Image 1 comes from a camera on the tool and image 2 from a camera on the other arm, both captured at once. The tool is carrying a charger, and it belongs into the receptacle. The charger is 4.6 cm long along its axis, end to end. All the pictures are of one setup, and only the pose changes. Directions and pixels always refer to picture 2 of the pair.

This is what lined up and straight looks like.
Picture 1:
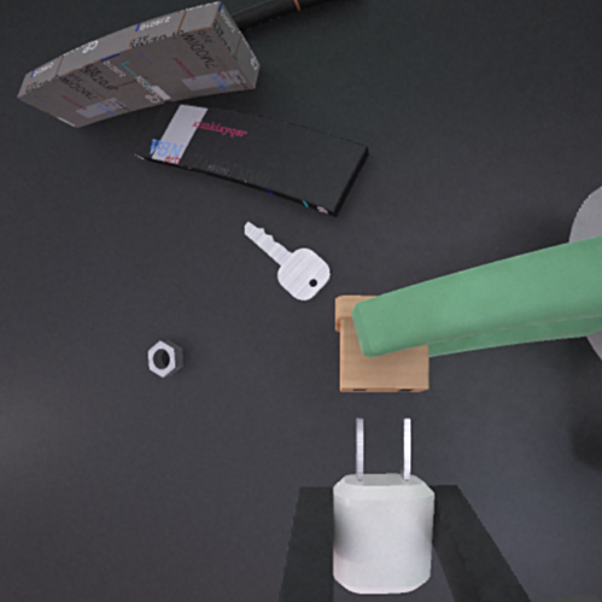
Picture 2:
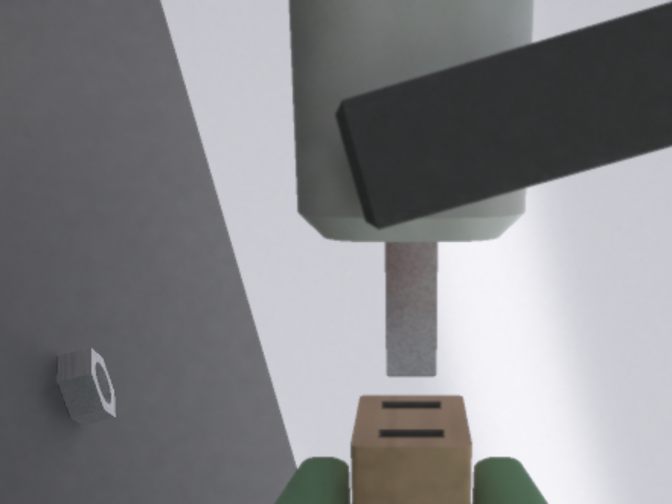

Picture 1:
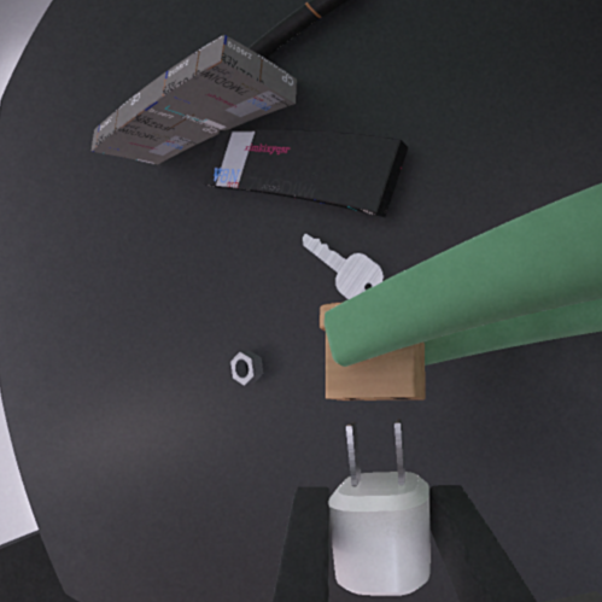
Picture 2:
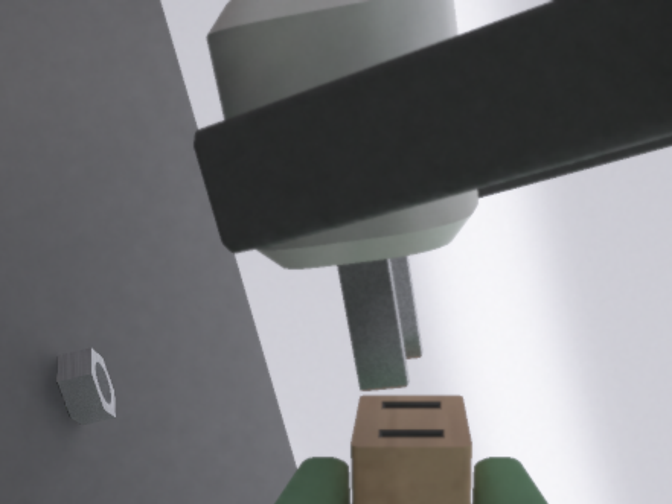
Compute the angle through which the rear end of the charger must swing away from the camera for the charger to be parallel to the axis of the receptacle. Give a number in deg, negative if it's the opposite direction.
2
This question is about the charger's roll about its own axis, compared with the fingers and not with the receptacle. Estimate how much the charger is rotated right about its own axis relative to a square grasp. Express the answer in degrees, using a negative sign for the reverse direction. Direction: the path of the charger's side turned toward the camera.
14
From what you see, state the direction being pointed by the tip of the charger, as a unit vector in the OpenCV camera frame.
[0.15, 0.92, 0.37]

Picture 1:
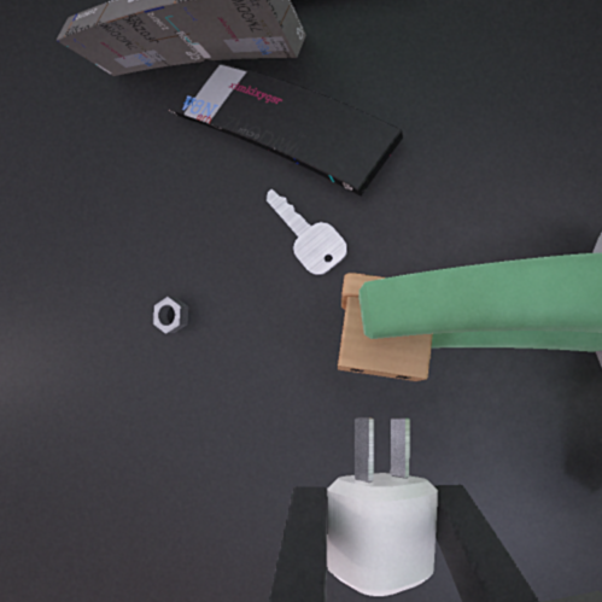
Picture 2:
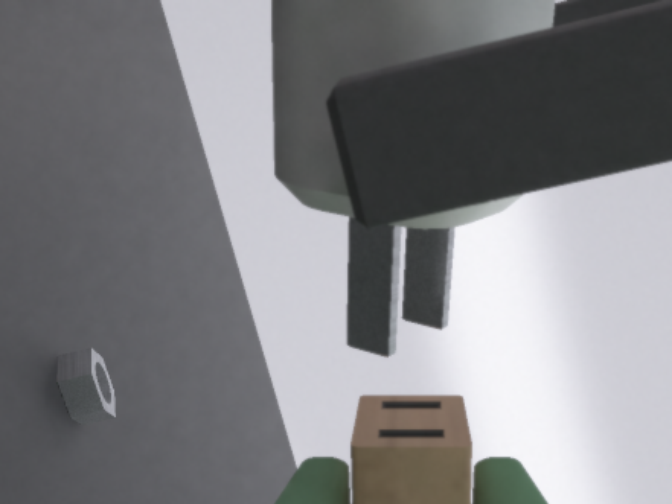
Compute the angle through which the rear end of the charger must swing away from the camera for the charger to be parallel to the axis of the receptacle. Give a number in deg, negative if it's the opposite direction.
8
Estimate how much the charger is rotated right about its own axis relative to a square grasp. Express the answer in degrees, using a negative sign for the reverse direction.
-32
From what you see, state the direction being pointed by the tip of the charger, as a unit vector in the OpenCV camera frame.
[-0.05, 0.88, 0.47]

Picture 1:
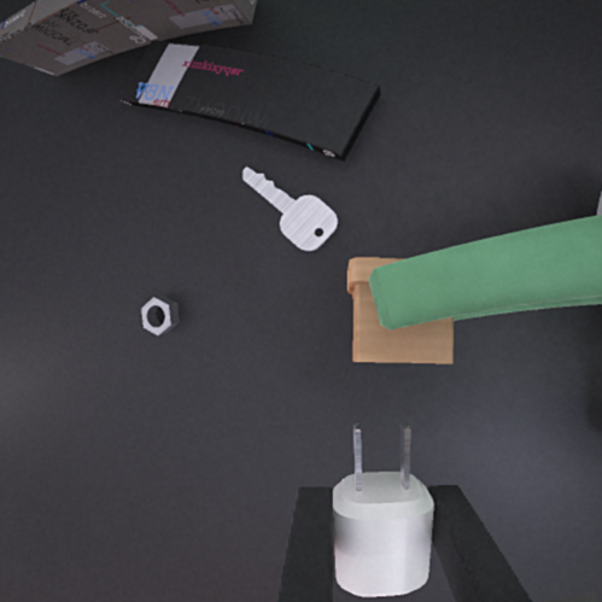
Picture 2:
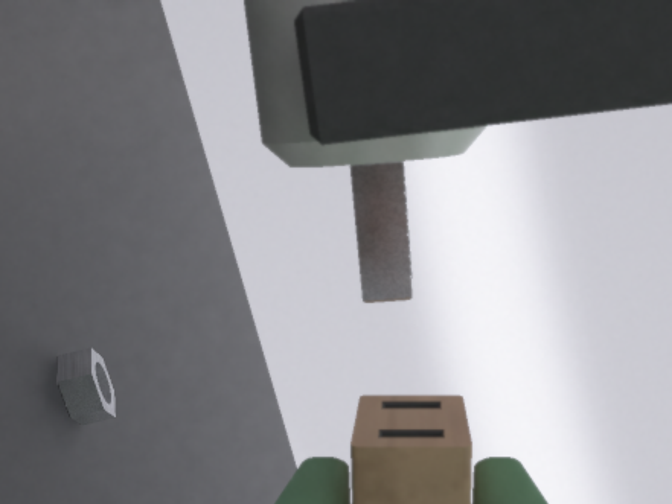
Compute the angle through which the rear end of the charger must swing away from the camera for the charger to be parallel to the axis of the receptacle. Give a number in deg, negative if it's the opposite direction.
2
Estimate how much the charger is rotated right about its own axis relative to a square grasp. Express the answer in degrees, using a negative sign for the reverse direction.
0
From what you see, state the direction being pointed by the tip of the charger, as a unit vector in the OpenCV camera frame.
[0.07, 0.92, 0.38]

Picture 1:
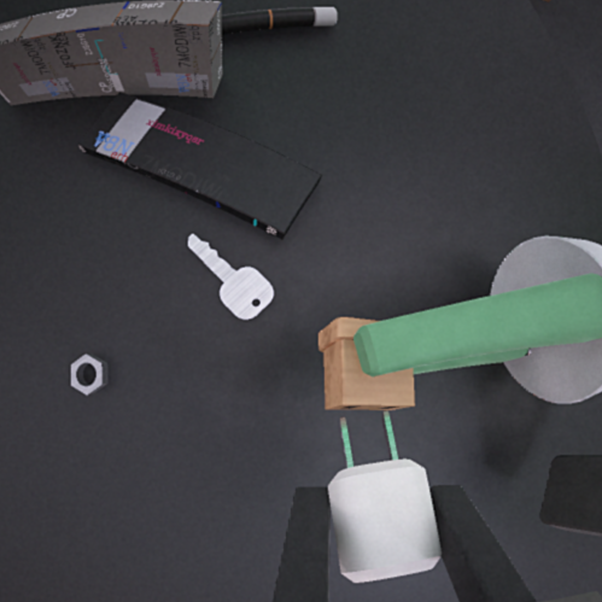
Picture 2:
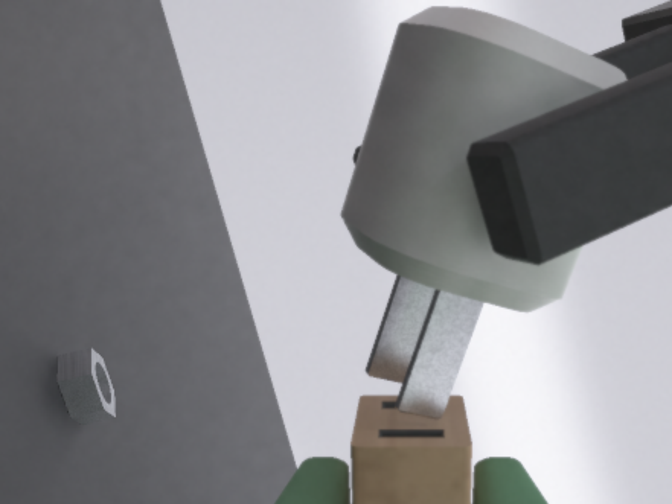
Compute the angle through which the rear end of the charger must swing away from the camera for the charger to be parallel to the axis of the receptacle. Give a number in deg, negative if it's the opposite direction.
1
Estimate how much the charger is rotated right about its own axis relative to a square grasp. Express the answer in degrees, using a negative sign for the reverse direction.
2
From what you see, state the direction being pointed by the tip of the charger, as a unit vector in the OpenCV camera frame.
[-0.32, 0.89, 0.33]

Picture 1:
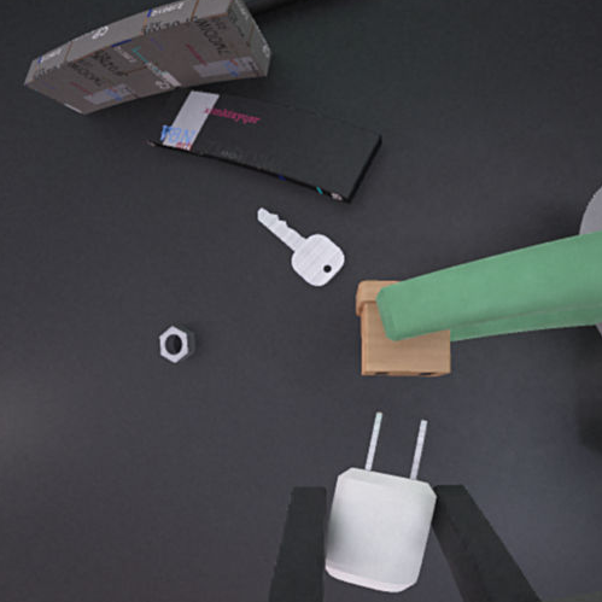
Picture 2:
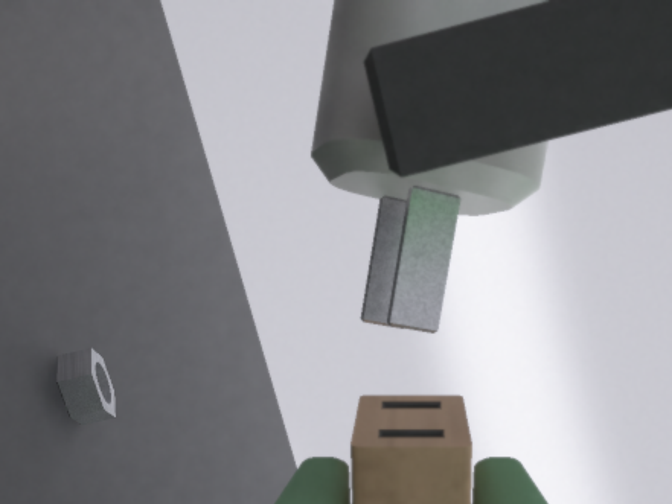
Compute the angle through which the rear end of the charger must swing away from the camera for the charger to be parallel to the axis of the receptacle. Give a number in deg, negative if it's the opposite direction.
-12
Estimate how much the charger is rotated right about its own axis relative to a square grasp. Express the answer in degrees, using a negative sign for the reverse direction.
16
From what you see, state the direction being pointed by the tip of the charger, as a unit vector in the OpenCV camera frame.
[-0.17, 0.98, 0.13]
